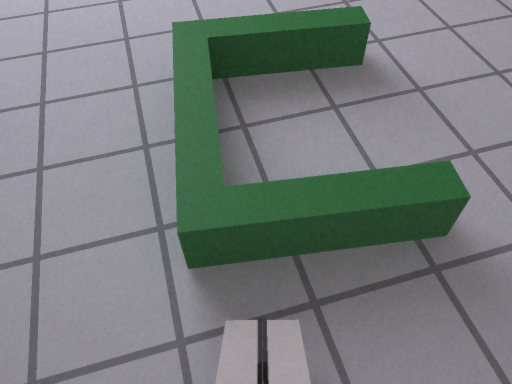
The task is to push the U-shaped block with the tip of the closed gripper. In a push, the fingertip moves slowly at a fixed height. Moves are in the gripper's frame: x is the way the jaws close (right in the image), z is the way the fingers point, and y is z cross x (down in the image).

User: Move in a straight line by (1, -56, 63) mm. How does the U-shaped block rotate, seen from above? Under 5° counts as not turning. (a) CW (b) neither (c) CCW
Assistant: b
